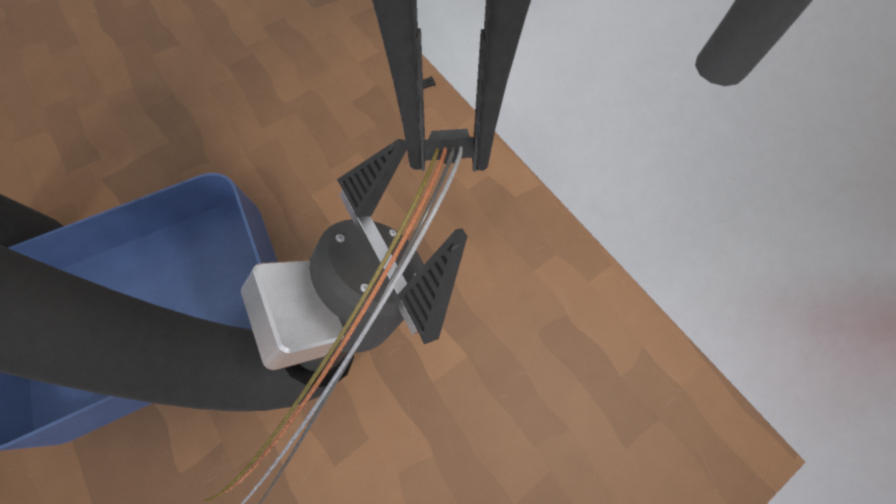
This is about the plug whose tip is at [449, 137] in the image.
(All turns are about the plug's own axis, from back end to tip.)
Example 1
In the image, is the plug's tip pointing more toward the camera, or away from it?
away
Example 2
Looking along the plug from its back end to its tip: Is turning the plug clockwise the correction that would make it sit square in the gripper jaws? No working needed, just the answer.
yes
